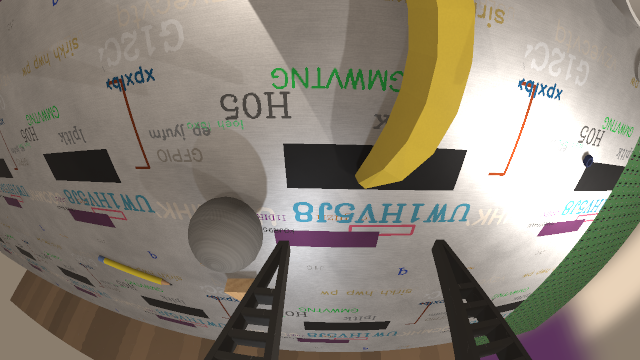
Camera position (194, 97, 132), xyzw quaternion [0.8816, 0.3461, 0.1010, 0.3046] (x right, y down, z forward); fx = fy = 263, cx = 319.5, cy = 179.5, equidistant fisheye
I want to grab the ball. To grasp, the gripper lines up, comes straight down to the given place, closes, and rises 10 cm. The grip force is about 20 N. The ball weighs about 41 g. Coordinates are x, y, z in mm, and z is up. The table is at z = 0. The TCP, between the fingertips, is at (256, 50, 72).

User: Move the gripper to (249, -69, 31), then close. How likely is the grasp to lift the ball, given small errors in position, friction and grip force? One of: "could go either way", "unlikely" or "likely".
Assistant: unlikely
